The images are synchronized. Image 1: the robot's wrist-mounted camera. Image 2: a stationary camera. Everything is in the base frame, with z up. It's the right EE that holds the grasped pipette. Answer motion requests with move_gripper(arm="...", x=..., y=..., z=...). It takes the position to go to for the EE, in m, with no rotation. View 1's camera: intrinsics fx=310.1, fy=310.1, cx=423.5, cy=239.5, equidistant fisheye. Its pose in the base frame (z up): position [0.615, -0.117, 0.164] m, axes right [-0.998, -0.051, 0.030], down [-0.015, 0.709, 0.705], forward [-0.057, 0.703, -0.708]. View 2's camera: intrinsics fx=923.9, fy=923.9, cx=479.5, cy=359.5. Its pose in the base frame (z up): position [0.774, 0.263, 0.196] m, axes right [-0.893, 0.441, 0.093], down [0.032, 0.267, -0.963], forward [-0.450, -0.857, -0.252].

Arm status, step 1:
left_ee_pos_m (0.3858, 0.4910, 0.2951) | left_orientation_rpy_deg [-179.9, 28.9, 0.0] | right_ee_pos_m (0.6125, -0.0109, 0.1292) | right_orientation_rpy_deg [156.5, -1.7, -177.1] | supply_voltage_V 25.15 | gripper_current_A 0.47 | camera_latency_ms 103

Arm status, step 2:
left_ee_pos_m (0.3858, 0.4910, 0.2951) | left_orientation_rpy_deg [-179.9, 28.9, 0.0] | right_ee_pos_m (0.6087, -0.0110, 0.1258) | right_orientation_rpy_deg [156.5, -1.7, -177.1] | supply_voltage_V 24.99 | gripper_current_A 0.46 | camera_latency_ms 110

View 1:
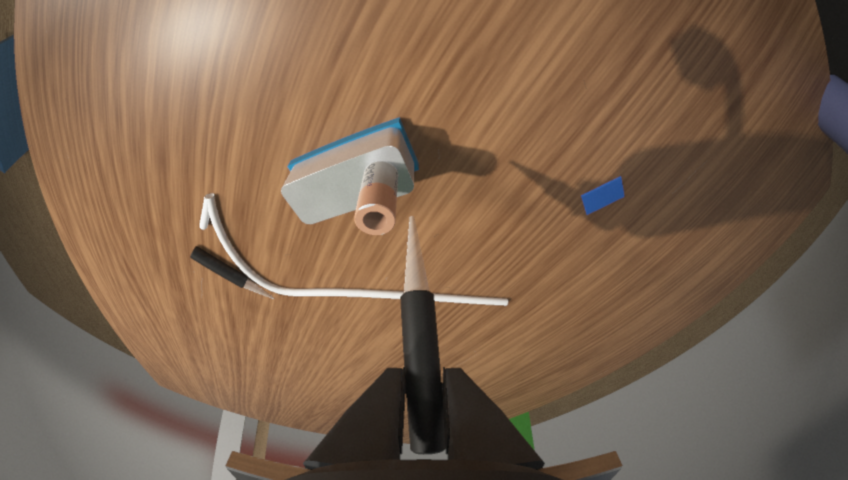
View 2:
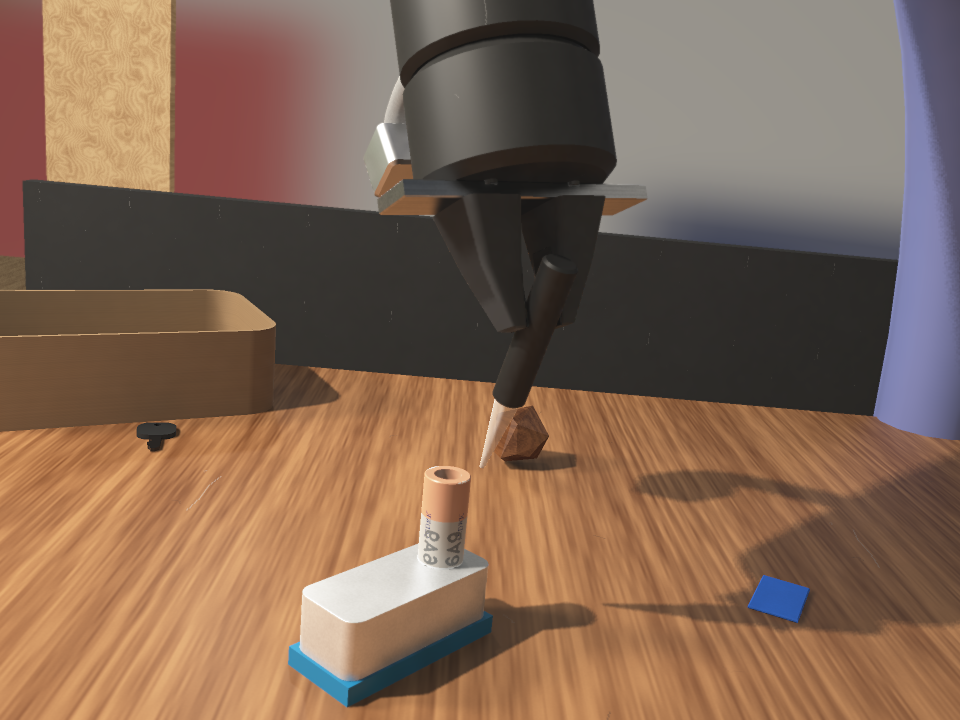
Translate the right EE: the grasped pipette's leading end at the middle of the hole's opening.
move_gripper(arm="right", x=0.6244, y=-0.0082, z=0.1253)
